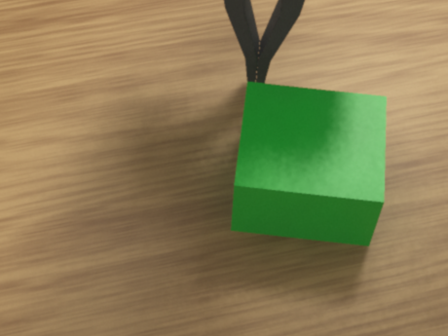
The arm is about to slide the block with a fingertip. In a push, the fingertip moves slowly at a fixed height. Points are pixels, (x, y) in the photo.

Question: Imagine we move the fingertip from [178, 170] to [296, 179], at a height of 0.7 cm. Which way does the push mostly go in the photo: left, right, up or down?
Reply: right

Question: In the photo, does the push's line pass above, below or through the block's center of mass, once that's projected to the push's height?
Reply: Through it

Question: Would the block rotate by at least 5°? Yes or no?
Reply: No
